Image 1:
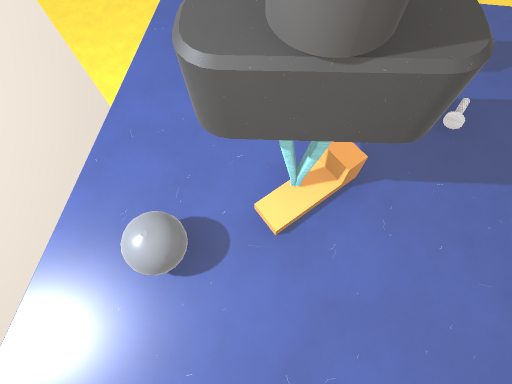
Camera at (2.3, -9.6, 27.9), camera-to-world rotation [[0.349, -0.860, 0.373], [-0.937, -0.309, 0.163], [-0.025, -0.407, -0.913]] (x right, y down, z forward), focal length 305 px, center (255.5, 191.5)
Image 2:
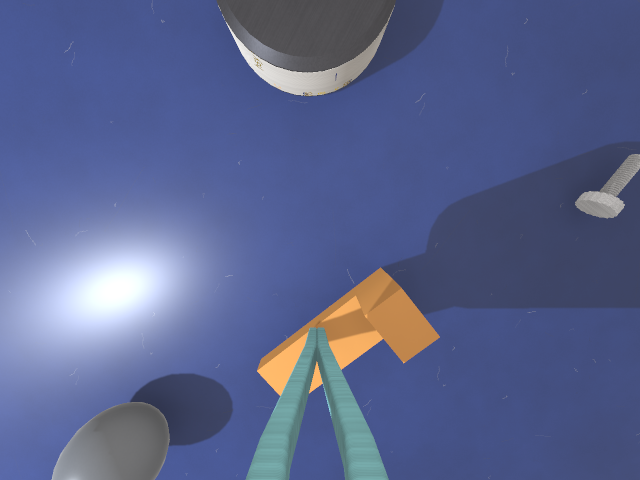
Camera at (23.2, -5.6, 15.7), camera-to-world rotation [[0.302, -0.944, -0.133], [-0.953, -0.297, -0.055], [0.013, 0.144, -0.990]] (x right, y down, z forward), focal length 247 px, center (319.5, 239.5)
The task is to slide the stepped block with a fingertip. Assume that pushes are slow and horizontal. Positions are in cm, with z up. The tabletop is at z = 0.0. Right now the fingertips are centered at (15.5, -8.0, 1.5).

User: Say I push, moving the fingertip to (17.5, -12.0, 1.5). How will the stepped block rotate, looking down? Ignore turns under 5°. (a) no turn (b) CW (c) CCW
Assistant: a

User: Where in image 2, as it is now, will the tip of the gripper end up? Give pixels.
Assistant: (389, 325)

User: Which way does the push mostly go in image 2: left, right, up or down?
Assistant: right

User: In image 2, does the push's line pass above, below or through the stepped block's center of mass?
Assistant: Through it
